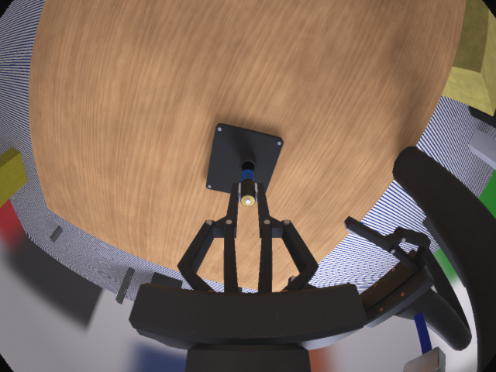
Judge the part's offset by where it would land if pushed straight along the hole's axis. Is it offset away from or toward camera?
Away
